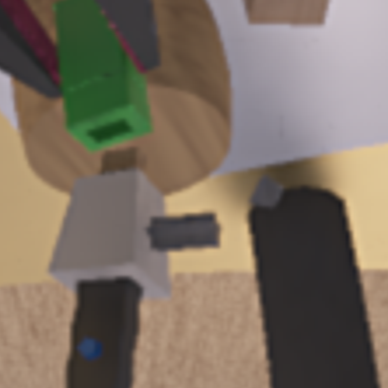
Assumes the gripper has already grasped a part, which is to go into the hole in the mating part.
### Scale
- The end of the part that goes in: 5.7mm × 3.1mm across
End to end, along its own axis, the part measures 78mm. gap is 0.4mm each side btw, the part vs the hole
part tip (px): (124, 153)
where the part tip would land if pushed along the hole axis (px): (121, 130)
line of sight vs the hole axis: 56°
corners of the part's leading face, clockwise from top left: (102, 151), (137, 145), (146, 156), (112, 161)
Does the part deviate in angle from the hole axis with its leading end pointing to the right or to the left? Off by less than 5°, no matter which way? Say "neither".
right
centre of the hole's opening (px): (110, 131)
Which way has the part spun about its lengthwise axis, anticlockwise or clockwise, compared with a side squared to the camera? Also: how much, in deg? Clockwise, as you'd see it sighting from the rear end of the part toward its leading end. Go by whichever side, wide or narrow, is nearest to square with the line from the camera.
Unclear from this view: probably between 10° anticlockwise and 49° anticlockwise. A closer look or another angle would help.
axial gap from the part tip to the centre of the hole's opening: 4.3 mm
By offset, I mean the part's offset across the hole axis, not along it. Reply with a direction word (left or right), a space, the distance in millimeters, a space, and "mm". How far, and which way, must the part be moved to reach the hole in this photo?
left 1.7 mm
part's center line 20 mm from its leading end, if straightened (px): (139, 272)
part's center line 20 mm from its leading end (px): (111, 274)
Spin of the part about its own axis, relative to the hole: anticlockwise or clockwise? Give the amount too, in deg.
Hard to tell from this view: probably between 12° clockwise and 28° anticlockwise. A closer look or another angle would help.
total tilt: 12°
